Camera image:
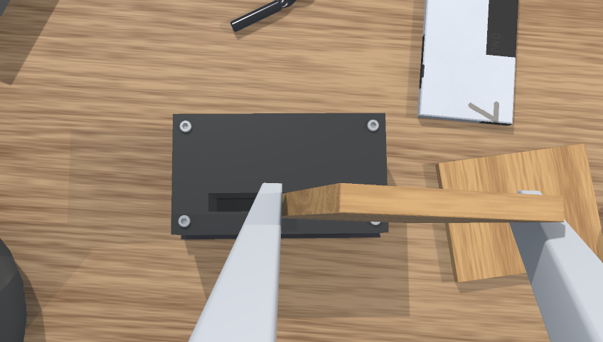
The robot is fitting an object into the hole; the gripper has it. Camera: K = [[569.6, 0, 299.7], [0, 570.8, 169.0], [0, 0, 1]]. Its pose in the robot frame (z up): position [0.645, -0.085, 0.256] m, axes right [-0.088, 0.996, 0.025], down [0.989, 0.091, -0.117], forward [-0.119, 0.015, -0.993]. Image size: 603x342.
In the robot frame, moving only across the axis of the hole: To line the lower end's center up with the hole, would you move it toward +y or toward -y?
-y
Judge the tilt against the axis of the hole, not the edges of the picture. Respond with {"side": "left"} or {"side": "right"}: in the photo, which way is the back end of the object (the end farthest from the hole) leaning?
{"side": "right"}
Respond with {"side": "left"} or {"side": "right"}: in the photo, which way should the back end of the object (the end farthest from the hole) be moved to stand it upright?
{"side": "left"}
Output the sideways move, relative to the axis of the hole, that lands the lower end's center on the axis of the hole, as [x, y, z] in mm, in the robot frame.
[-3.9, -20.6, 0.0]
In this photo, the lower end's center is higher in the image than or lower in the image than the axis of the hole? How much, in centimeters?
Lower, 0.6 cm
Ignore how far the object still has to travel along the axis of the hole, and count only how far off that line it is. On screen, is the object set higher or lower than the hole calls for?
lower
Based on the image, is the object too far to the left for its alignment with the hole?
No
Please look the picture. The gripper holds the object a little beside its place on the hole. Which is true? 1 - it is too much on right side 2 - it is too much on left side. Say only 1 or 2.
1
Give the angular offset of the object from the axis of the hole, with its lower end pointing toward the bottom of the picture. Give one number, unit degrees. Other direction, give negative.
-1
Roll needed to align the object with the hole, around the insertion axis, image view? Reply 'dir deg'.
ccw 2
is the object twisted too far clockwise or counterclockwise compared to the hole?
clockwise
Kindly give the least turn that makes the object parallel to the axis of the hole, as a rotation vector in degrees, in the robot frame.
[17, 0, 0]
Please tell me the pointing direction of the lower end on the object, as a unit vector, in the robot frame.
[0.01, -0.29, -0.96]
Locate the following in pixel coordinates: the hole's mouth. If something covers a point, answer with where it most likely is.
(279, 201)
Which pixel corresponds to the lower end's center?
(337, 211)
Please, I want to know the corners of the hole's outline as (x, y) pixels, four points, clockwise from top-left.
(208, 193), (350, 191), (350, 210), (208, 211)
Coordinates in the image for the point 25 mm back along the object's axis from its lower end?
(368, 209)
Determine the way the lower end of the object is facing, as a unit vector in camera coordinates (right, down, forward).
[-0.31, 0.09, 0.95]
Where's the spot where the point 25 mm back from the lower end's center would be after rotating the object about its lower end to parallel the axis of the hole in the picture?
(344, 207)
